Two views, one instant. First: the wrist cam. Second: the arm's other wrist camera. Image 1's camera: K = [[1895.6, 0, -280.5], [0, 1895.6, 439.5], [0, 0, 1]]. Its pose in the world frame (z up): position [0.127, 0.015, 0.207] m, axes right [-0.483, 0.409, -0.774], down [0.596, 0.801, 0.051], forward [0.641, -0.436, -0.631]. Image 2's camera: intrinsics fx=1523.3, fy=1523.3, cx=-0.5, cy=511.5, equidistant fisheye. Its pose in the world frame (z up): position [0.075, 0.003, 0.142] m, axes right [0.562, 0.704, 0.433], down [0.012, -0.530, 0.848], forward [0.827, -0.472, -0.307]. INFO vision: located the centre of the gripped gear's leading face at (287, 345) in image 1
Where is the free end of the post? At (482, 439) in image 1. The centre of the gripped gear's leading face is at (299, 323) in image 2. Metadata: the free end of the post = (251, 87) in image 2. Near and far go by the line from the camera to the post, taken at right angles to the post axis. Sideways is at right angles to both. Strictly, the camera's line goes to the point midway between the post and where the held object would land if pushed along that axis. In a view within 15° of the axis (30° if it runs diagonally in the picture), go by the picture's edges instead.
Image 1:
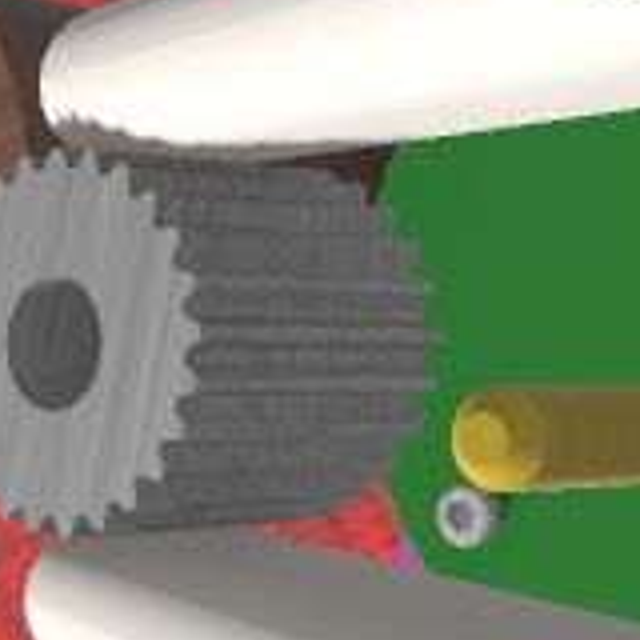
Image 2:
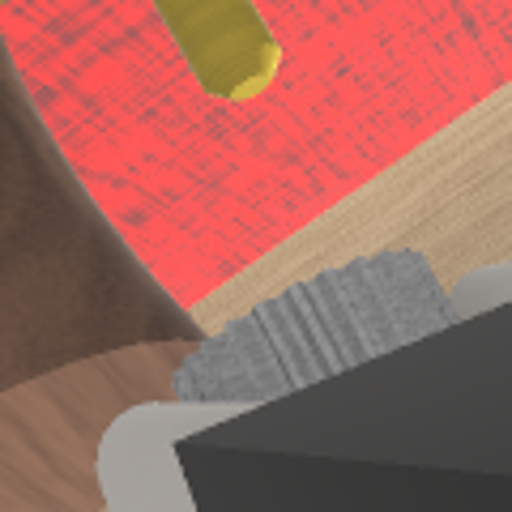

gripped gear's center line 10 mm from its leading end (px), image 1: (174, 344)
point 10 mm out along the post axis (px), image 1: (388, 442)
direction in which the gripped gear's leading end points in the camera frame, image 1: [0.83, -0.02, 0.55]
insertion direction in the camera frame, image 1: [0.83, -0.02, 0.55]
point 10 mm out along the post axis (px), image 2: (309, 188)
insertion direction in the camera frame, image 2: [-0.41, -0.89, 0.21]
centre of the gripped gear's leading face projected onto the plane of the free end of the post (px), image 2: (184, 110)
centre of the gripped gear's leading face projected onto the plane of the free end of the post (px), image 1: (484, 348)
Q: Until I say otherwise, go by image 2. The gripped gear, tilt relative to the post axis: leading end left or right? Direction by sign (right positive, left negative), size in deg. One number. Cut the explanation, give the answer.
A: 0
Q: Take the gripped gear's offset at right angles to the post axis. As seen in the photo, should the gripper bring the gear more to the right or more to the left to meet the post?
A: It should bring it more to the right.
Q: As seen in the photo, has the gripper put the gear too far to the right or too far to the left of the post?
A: It has put it too far to the left.
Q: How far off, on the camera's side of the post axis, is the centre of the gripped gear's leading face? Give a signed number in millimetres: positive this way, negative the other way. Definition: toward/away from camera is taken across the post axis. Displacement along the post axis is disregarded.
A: 2.5
